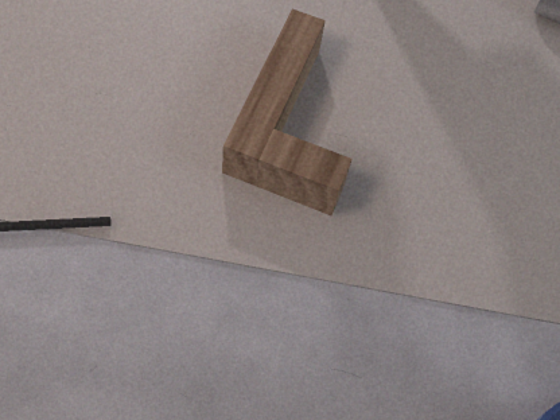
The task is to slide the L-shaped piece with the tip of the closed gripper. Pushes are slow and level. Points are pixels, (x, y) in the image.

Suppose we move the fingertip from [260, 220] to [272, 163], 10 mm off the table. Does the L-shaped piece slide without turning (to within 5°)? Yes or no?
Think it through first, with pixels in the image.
In the image, it goes mostly up.
The center of mass is at [282, 118]. Projected to the push's height, it's at [282, 123].
The push's line passes through the center of mass.
Pushing up, through the center of mass, slides it with almost no turn.
Answer: Yes
